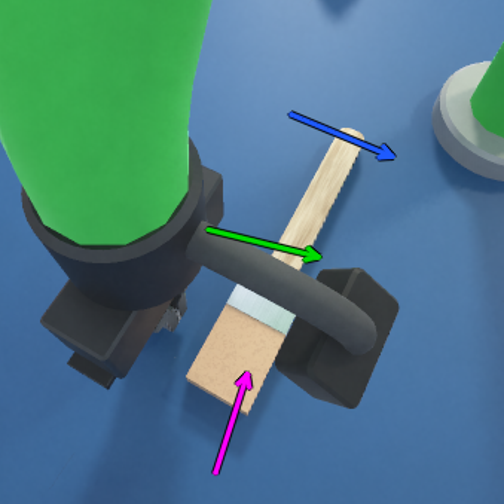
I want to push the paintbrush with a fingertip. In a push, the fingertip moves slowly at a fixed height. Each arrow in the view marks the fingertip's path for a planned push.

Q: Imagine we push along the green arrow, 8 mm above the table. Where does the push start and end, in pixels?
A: From [208, 229] to [318, 256]

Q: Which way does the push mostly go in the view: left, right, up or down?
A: right

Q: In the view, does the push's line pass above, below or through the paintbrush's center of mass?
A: Above it

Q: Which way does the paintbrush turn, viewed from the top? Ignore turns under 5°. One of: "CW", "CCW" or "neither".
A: CW
